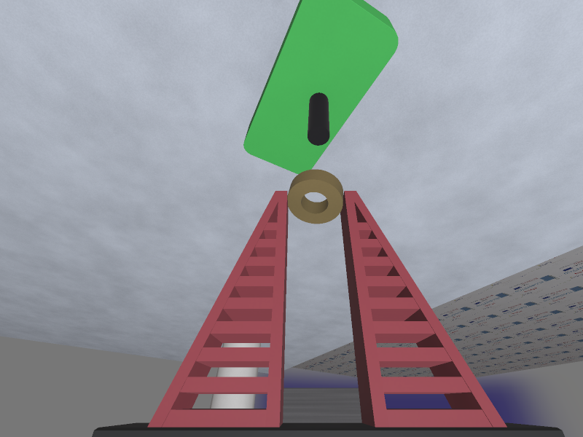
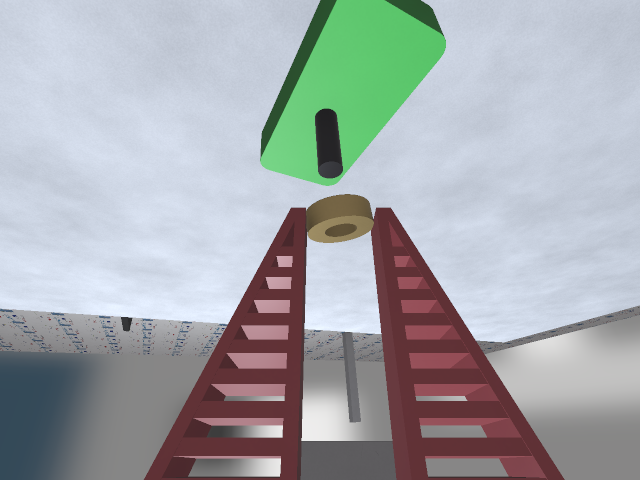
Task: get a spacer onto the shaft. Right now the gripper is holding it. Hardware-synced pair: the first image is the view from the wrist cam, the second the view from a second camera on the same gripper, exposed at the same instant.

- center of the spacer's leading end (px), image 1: [316, 192]
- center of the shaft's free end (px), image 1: [318, 136]
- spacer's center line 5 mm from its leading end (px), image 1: [315, 199]
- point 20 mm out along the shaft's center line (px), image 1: [318, 163]
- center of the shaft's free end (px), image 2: [330, 170]
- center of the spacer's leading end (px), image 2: [337, 210]
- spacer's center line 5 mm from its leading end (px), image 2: [339, 222]
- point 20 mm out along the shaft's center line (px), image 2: [334, 209]
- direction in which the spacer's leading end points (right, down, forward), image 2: [-0.14, -0.93, 0.35]
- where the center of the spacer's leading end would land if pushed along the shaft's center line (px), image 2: [331, 153]
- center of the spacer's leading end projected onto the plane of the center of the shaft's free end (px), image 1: [316, 153]
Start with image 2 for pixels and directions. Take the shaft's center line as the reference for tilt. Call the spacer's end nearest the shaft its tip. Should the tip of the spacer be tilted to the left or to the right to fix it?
The tip should be tilted to the right.
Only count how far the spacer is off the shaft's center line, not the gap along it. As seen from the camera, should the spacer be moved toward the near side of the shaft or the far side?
far
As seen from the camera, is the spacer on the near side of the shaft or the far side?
near
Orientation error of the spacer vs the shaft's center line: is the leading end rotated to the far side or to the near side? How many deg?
9° to the near side
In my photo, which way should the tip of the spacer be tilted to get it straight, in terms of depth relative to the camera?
Away from the camera
